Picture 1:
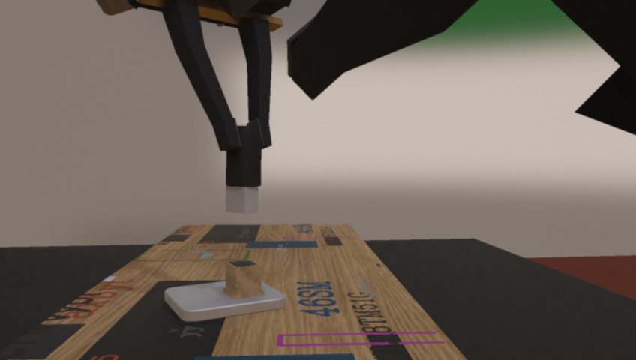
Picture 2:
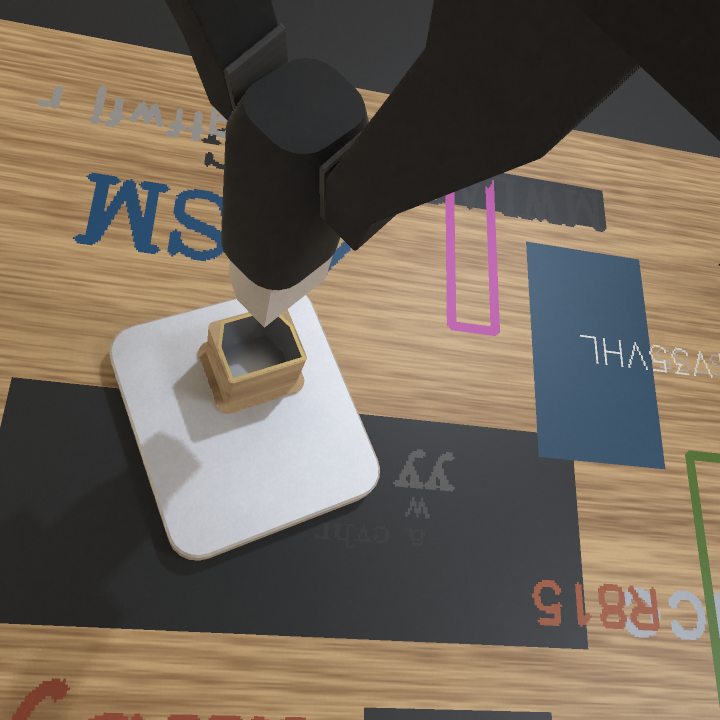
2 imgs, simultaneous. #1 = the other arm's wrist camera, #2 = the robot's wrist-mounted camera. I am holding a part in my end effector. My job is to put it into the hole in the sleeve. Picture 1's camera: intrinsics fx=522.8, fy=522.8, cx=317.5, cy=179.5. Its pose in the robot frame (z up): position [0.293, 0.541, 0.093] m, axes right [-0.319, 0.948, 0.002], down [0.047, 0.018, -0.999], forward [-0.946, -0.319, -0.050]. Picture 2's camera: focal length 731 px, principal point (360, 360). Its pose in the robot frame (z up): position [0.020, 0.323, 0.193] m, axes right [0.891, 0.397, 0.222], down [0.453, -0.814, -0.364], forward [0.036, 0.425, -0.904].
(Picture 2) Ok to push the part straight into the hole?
No. Turn the part 22° clockwise, as seen from its top. Then guide it straight in.
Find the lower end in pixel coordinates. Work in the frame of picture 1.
(243, 211)
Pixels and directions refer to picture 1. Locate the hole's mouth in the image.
(243, 263)
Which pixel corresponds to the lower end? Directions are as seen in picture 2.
(272, 280)
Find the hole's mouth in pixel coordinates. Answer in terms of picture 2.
(258, 342)
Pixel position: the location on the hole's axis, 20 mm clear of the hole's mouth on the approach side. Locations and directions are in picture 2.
(266, 307)
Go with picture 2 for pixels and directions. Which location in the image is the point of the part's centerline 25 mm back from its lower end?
(285, 213)
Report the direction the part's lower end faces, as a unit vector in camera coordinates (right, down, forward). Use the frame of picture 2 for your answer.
[-0.20, 0.38, 0.90]
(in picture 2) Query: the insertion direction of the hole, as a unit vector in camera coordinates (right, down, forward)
[-0.22, 0.36, 0.90]
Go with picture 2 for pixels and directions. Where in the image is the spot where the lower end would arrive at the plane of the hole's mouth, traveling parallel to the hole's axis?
(257, 341)
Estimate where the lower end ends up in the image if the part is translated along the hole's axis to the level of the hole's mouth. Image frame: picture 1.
(243, 263)
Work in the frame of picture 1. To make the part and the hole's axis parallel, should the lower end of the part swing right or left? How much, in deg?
1° right
